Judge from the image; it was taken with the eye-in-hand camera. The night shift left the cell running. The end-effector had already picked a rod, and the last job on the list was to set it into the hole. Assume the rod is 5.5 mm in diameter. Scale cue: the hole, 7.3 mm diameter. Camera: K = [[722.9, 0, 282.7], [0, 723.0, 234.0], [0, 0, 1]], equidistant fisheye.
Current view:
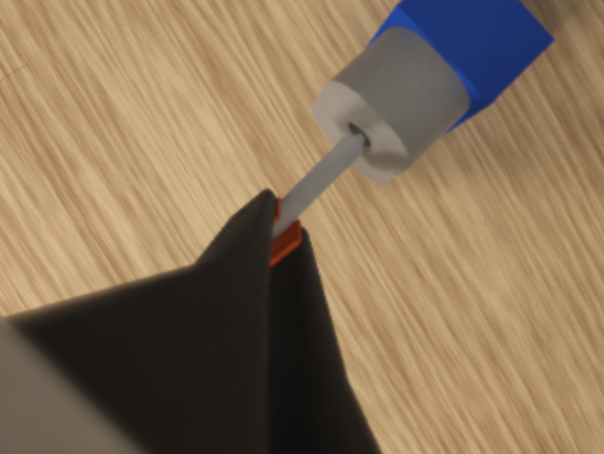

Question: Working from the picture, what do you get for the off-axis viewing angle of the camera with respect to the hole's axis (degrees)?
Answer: 71 deg

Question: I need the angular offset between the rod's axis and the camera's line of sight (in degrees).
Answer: 80 deg

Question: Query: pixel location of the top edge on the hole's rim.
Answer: [347, 124]

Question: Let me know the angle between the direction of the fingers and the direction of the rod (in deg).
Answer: 78 deg

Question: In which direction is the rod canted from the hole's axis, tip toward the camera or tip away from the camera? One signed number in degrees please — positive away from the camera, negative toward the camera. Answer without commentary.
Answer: -9

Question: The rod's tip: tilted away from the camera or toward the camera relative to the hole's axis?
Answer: Toward

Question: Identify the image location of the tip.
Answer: [362, 136]

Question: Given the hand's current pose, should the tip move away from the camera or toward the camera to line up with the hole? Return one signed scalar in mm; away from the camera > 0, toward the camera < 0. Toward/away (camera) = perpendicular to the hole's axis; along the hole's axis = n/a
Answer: 2.7

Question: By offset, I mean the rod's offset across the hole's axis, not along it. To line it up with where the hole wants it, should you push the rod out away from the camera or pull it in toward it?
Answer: Push out

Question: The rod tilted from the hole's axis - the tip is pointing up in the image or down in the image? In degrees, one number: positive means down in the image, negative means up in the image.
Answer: -1

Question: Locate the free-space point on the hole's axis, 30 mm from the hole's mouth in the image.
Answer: [263, 226]

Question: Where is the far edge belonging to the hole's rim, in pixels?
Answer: [355, 139]

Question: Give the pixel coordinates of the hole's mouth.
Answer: [358, 135]

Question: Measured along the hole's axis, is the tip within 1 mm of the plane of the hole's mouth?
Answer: Yes

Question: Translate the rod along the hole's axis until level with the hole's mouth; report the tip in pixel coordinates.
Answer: [363, 135]

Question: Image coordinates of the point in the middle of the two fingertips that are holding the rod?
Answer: [269, 224]

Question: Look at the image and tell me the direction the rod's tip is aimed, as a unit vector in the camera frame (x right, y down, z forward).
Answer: [0.71, -0.71, -0.01]
